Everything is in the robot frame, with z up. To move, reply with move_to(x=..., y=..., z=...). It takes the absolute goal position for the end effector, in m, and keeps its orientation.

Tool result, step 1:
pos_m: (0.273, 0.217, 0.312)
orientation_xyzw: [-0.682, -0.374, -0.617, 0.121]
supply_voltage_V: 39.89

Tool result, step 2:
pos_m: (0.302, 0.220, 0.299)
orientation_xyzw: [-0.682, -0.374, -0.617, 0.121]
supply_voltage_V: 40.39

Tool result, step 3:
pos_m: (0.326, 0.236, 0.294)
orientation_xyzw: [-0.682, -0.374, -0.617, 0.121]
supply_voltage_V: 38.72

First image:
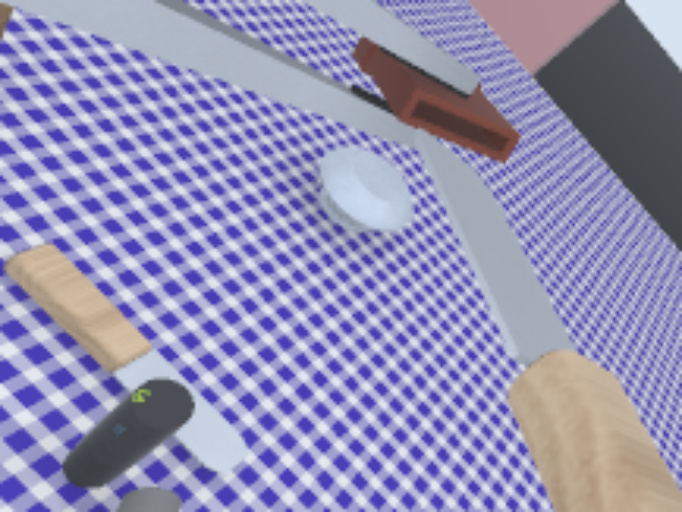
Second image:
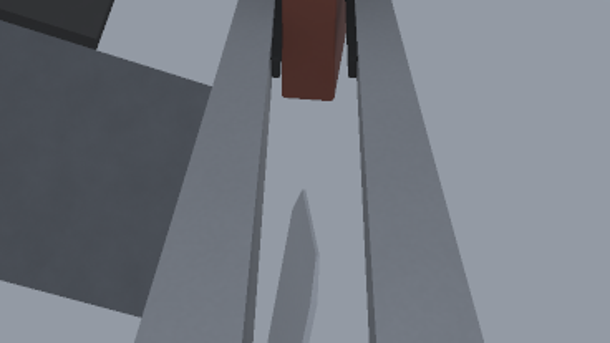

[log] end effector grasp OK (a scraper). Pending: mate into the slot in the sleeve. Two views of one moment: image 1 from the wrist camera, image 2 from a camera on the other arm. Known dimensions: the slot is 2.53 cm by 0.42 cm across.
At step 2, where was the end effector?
(0.302, 0.220, 0.299)
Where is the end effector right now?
(0.326, 0.236, 0.294)
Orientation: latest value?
[-0.682, -0.374, -0.617, 0.121]
